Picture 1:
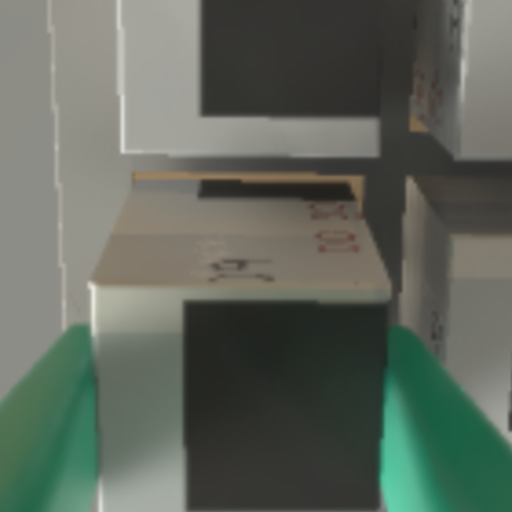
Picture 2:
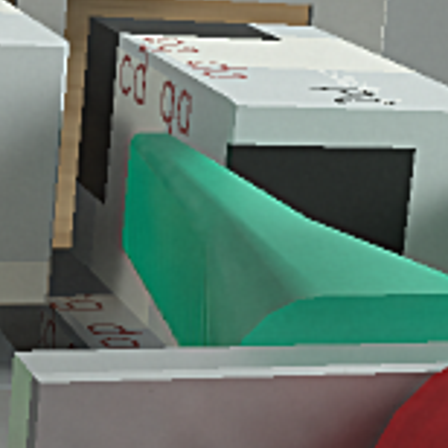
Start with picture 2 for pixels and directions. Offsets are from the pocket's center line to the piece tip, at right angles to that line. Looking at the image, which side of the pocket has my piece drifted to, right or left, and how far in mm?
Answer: Right, 0.8 mm
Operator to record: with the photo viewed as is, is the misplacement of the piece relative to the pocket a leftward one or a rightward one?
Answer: Rightward
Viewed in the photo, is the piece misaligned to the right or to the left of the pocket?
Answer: Right
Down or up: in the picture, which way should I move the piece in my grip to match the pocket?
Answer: up
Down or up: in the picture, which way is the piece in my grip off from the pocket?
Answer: down
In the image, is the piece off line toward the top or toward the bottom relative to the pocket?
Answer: Toward the bottom
